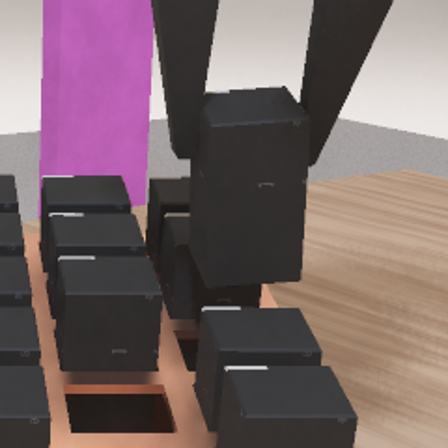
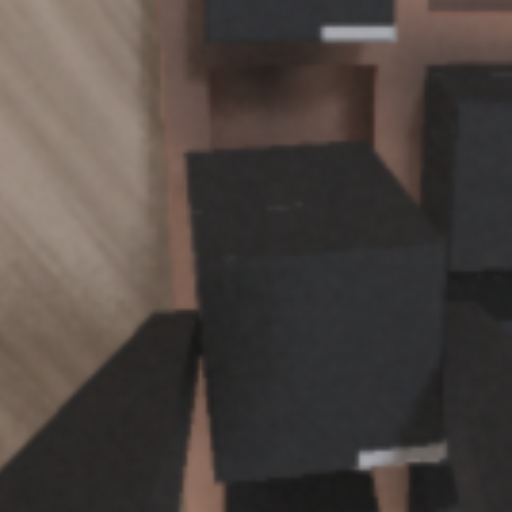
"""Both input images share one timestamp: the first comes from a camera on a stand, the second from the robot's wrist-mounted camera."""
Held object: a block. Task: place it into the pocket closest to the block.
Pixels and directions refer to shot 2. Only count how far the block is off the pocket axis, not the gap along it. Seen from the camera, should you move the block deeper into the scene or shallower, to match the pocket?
Shallower
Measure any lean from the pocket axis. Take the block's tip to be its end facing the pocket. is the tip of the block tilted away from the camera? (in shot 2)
yes
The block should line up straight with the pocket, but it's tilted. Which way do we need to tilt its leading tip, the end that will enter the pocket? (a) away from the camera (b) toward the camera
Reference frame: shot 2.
b
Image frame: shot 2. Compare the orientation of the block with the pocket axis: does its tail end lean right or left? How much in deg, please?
right, 4°
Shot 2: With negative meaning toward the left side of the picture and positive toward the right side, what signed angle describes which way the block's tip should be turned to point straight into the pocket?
+4°
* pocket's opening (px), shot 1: (228, 350)
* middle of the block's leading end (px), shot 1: (243, 265)
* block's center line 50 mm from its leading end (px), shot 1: (249, 110)
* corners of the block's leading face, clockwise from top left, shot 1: (191, 250), (277, 243), (298, 281), (207, 288)
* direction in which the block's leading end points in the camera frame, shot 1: [0.04, 0.85, 0.53]
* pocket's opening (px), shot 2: (293, 147)
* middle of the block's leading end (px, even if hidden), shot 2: (280, 231)
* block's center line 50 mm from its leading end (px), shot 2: (326, 362)
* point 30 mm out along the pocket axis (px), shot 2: (303, 203)
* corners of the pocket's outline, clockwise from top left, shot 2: (207, 66), (377, 64), (373, 222), (213, 226)
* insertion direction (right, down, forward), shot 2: [-0.09, -0.39, 0.91]
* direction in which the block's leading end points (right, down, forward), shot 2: [-0.16, -0.35, 0.92]
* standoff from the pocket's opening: 26.3 mm
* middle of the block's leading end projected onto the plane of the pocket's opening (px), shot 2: (274, 179)
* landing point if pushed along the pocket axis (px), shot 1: (235, 341)
